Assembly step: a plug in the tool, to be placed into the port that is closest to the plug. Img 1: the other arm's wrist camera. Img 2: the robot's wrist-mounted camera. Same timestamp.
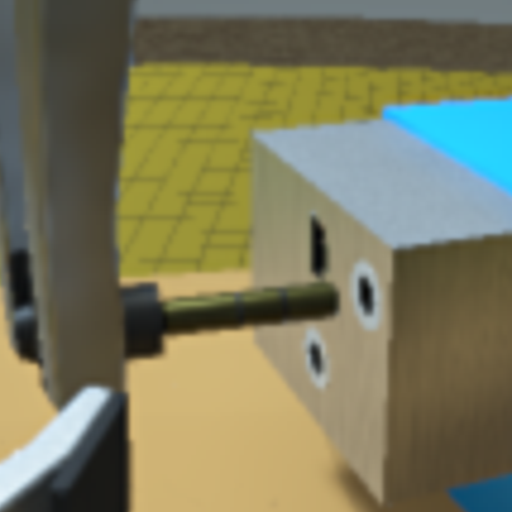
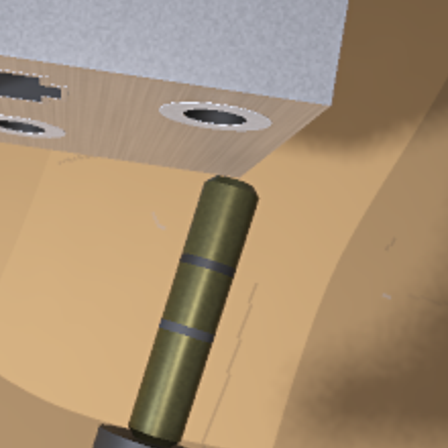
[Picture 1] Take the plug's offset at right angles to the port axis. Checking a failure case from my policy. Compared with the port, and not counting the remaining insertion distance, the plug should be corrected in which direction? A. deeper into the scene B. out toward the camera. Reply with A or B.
A
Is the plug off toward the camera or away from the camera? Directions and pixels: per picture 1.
toward the camera
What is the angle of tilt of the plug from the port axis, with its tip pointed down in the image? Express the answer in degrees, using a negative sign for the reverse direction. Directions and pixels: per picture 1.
3
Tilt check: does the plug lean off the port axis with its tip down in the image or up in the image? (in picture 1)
Down
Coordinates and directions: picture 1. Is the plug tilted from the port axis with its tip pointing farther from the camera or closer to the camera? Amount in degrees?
Closer, 8°
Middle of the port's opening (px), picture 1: [366, 295]
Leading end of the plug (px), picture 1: [336, 299]
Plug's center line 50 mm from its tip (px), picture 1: [40, 333]
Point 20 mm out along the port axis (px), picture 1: [258, 313]
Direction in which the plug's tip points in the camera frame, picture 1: [0.96, -0.13, 0.25]
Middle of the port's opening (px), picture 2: [214, 116]
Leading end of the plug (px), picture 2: [234, 182]
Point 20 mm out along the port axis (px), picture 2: [187, 298]
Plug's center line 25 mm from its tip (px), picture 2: [165, 399]
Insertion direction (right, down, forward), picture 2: [0.14, -0.98, -0.13]
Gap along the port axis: 6.9 mm
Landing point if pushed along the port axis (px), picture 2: [244, 117]
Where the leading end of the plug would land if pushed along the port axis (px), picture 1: [373, 293]
